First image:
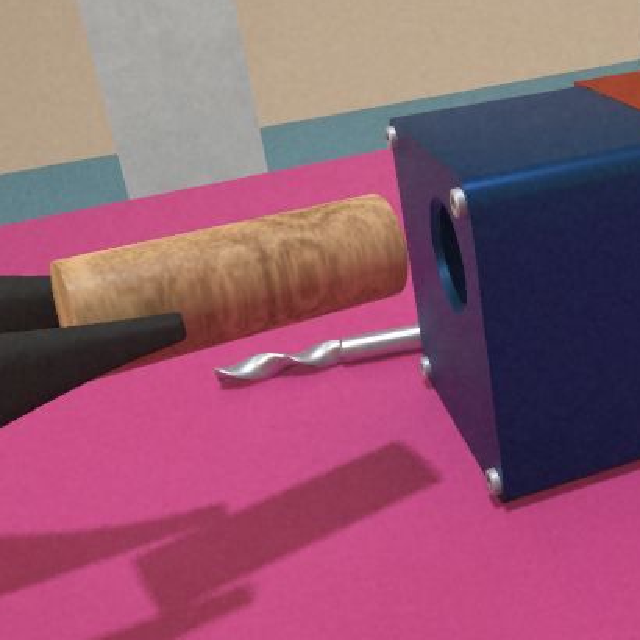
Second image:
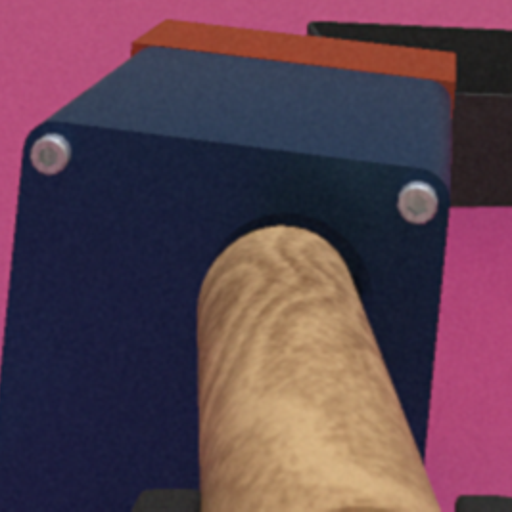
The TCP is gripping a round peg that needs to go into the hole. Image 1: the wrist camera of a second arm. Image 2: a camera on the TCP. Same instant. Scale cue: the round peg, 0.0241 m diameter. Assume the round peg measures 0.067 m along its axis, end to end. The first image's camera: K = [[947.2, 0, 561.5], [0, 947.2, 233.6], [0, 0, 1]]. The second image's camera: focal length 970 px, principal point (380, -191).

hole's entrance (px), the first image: (447, 255)
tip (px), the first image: (382, 244)
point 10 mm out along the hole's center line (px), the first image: (406, 265)
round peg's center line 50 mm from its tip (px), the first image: (158, 299)
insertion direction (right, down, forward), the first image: [0.92, -0.21, 0.33]
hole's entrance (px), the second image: (287, 299)
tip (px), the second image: (276, 306)
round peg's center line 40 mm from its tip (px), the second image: (307, 463)
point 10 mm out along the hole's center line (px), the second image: (277, 329)
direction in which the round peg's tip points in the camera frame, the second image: [-0.19, 0.05, 0.98]
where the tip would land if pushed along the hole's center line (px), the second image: (292, 262)
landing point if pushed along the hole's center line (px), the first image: (444, 231)
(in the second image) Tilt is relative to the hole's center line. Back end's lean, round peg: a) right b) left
a
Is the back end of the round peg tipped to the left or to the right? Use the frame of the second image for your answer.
right
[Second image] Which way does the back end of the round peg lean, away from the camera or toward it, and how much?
Toward the camera, 8 degrees.
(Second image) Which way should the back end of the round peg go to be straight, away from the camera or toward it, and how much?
Away from the camera, 8 degrees.
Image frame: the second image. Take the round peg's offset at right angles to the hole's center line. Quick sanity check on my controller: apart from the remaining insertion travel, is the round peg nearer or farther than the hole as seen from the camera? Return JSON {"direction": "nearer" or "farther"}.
{"direction": "nearer"}
